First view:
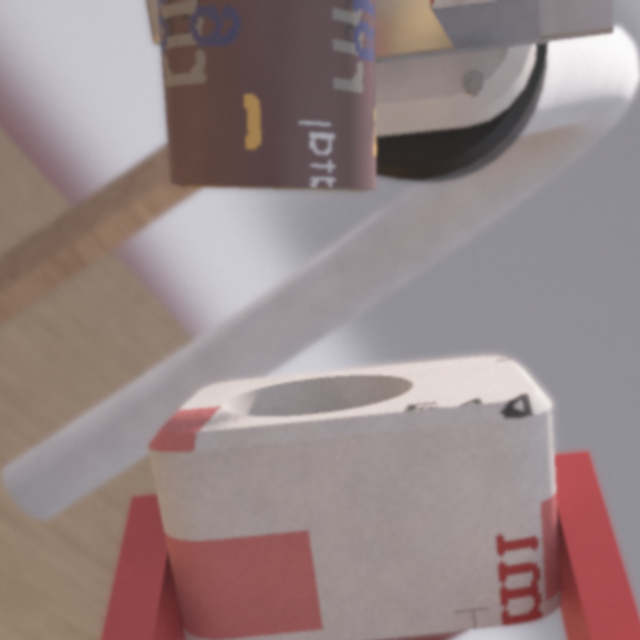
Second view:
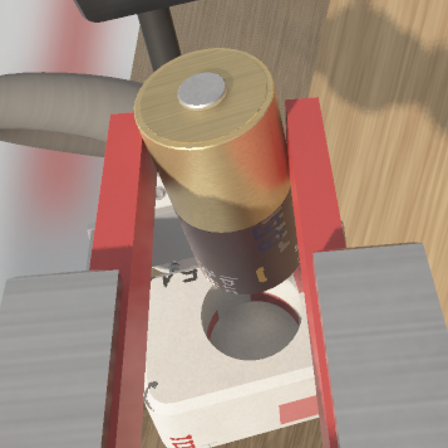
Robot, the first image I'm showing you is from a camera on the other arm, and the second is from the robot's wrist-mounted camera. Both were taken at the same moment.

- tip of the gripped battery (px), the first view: [274, 189]
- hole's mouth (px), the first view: [319, 393]
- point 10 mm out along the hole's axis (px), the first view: [309, 322]
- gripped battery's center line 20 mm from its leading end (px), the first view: [268, 16]
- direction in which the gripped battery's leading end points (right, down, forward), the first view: [-0.02, 0.95, 0.32]
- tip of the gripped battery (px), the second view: [251, 245]
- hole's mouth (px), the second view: [251, 311]
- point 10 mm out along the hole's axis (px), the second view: [249, 291]
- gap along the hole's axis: 27.4 mm
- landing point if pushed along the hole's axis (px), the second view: [257, 303]
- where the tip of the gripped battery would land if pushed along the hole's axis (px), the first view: [303, 397]

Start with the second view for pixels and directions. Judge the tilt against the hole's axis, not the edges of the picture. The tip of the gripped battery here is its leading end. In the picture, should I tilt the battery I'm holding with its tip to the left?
Yes

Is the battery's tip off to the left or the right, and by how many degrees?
The right, 6.4°

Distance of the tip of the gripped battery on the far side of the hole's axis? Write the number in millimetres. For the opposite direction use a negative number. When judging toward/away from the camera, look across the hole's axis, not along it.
2.0

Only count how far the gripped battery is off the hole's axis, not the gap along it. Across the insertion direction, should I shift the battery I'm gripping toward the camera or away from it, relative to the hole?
I should shift it toward the camera.

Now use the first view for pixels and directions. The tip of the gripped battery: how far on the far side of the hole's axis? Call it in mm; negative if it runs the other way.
-1.6
